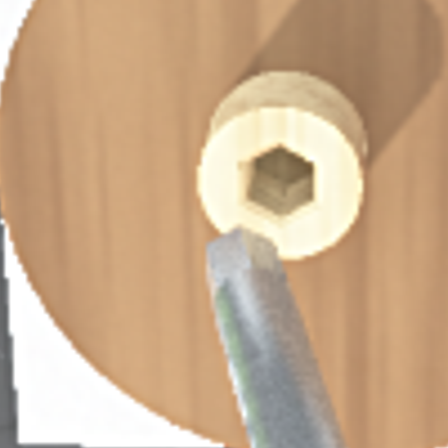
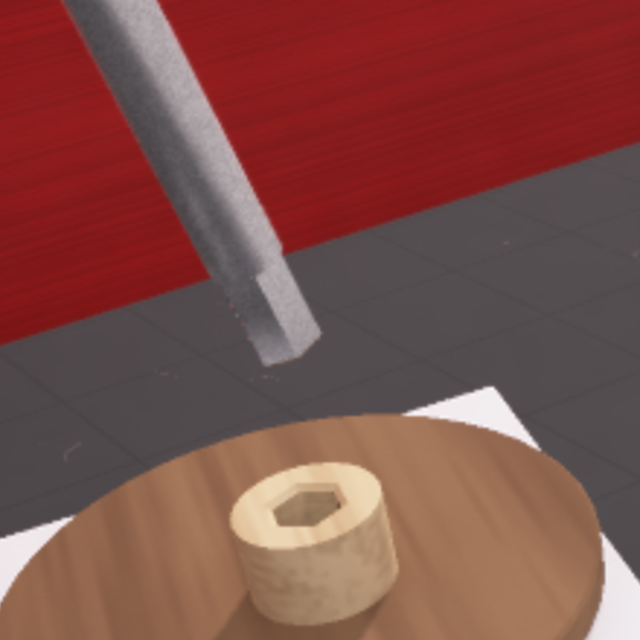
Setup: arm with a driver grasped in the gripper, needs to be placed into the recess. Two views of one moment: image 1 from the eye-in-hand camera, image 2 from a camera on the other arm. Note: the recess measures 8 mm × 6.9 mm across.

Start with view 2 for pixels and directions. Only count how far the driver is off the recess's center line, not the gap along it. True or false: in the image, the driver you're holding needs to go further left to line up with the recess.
True
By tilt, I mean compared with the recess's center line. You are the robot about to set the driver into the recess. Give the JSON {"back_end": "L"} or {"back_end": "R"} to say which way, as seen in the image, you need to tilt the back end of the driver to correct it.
{"back_end": "R"}
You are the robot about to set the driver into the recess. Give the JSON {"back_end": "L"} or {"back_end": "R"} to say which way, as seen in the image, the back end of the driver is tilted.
{"back_end": "L"}
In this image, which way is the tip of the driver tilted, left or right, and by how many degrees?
Right, 13 degrees
